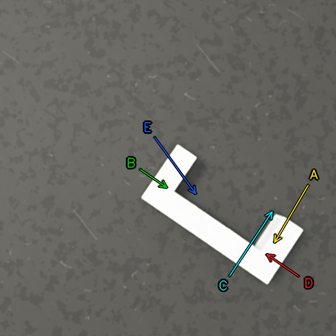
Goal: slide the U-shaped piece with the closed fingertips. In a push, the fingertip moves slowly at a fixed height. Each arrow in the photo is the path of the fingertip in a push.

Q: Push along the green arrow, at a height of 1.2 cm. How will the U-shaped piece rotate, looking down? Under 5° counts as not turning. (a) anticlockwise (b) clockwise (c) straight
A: c
